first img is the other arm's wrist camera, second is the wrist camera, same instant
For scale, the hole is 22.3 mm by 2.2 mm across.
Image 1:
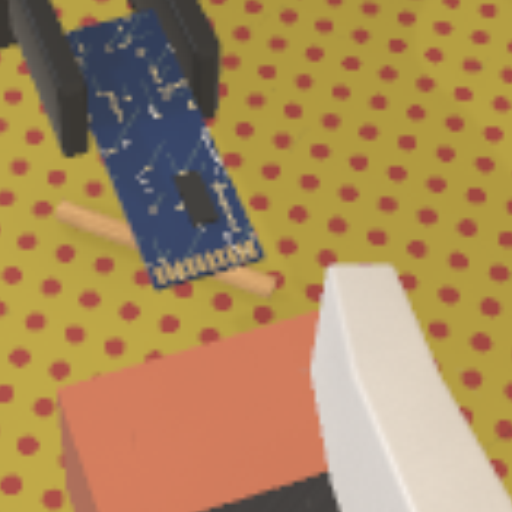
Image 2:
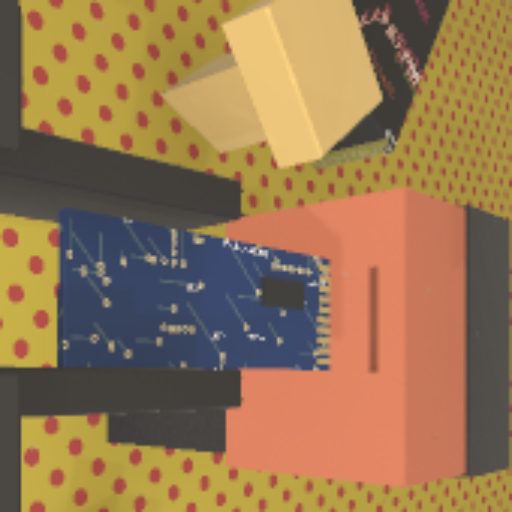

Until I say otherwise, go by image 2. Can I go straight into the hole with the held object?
Yes. It's lined up and straight, so push it straight in.
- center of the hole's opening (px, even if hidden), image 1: (243, 351)
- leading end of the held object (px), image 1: (210, 273)
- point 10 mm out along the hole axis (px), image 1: (223, 304)
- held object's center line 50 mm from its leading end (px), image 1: (124, 72)
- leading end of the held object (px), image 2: (326, 314)
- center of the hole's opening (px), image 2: (372, 319)
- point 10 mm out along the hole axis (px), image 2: (346, 316)
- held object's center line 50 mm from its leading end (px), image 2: (135, 295)
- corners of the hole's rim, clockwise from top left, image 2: (367, 267), (376, 266), (376, 371), (367, 371)
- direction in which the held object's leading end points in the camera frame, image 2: [0.69, 0.00, 0.73]
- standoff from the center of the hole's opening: 16.9 mm
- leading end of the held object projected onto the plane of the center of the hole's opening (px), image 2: (372, 319)
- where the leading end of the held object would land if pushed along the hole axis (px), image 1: (243, 351)

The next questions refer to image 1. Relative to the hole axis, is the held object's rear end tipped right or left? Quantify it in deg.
0 degrees
